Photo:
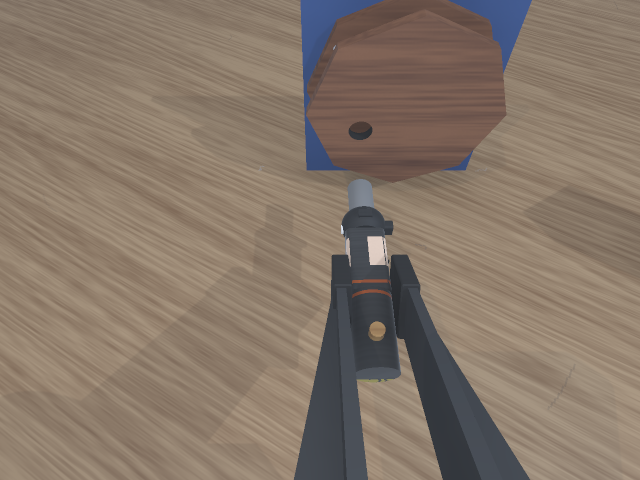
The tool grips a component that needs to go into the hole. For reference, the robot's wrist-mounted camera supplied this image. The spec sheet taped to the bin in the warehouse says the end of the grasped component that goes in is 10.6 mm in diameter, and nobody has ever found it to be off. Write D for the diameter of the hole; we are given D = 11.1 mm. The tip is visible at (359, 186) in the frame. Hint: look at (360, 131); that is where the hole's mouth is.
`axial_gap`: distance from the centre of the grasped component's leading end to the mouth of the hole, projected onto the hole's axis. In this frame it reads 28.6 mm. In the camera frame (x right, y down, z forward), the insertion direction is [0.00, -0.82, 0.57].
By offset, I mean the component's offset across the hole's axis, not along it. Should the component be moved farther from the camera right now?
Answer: No
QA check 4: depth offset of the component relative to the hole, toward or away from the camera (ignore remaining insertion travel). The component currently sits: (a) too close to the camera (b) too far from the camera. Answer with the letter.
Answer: b
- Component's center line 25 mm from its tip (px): (363, 233)
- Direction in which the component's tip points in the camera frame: [-0.02, -0.82, 0.57]
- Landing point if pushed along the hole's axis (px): (356, 141)
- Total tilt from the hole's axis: 1°
